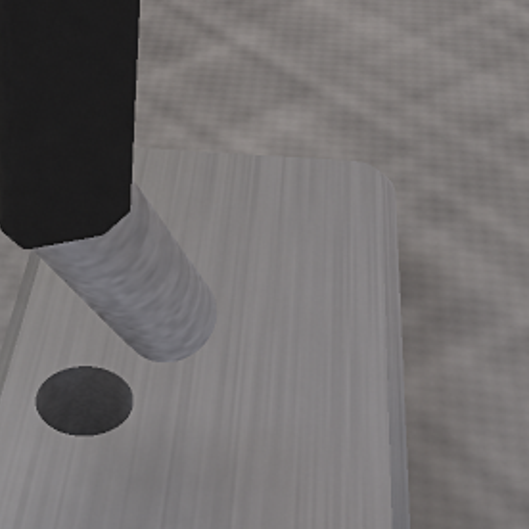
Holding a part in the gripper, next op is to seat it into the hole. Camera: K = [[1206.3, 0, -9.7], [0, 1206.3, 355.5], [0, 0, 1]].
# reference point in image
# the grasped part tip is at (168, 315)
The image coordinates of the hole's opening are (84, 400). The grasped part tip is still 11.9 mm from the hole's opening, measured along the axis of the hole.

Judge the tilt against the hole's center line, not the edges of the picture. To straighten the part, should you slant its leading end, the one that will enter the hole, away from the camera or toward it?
toward
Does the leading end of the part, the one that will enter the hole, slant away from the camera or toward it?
away
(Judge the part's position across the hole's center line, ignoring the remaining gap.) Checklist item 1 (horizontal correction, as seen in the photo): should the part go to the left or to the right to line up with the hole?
Left
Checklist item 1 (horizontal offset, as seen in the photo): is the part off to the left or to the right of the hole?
Right
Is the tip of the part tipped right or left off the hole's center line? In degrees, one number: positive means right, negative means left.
17
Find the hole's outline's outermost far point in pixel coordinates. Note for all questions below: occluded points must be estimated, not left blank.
(85, 366)
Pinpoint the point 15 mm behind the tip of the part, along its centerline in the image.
(121, 259)
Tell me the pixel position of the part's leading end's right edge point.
(216, 311)
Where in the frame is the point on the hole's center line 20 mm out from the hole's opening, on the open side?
(81, 247)
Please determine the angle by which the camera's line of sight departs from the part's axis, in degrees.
24°
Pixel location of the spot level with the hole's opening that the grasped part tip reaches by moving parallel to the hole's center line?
(164, 402)
